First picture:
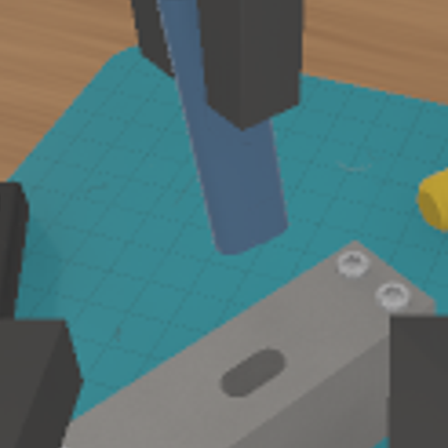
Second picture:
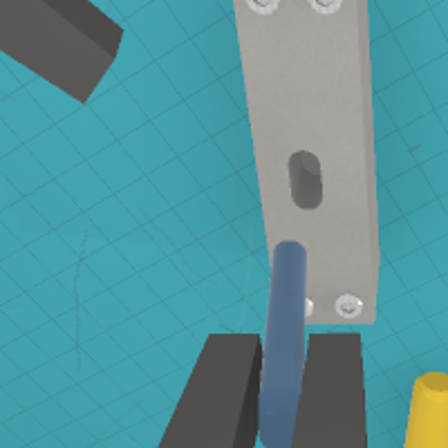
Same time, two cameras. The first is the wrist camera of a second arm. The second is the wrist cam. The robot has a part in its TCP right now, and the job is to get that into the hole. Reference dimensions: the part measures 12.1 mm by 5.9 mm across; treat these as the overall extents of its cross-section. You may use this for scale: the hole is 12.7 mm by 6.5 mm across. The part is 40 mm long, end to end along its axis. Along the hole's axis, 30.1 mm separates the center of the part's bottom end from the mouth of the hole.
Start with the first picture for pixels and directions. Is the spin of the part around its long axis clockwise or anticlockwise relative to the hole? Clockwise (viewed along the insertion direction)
Clockwise
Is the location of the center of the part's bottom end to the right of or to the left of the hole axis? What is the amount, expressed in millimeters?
Right, 3.3 mm
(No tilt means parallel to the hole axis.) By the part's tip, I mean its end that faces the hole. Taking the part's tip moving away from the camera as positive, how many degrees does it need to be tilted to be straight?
5.2°
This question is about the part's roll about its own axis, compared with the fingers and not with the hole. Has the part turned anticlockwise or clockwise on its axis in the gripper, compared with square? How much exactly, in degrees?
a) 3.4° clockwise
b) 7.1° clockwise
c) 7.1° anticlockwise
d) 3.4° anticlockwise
b
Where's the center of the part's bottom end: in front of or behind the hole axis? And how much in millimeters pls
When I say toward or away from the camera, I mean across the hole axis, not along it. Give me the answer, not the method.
Behind, 2.2 mm
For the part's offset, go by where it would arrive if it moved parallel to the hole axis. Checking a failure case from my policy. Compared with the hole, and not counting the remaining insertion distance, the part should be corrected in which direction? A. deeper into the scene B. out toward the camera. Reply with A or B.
B
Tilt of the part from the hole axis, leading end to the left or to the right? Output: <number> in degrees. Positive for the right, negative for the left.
+2.1
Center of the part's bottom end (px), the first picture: [252, 234]
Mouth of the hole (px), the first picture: [253, 372]
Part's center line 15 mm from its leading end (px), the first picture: [235, 151]
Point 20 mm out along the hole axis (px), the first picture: [239, 293]
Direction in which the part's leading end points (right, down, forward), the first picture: [0.02, 0.68, 0.73]
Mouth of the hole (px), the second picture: [305, 180]
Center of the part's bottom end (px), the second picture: [289, 271]
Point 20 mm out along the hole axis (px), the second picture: [293, 224]
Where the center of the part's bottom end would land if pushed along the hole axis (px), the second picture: [308, 199]
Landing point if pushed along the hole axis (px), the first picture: [270, 359]
